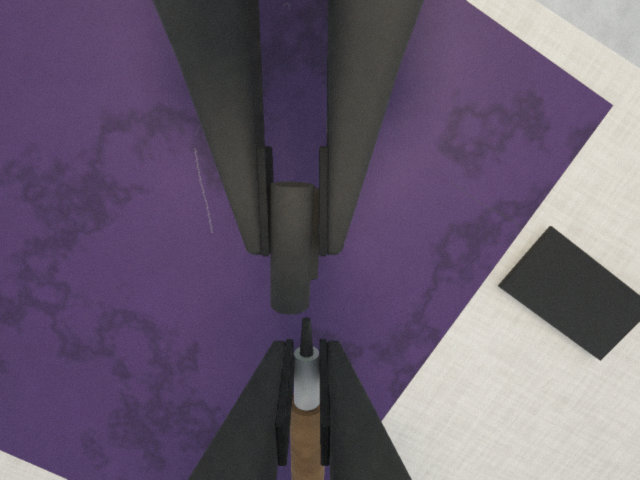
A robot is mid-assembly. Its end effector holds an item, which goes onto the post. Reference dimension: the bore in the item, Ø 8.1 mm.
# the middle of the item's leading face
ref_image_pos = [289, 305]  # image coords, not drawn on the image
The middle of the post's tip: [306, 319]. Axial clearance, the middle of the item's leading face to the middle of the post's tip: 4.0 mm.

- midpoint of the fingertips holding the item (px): [295, 248]
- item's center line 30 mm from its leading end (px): [292, 188]
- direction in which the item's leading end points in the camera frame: [-0.04, 0.95, 0.30]
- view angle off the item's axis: 61 degrees
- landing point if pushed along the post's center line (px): [290, 318]
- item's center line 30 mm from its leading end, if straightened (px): [286, 188]

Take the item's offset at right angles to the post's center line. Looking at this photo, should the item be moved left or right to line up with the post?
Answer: It should be moved right.

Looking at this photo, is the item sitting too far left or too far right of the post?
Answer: It's sitting too far left.

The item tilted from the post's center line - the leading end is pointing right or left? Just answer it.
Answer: left

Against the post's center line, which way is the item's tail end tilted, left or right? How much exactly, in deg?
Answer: right, 2 degrees

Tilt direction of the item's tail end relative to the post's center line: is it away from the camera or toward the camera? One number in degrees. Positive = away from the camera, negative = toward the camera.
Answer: -1

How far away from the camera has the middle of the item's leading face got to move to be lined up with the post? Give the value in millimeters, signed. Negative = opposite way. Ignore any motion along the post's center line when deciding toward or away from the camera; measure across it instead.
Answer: -0.5
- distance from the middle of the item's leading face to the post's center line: 4.2 mm
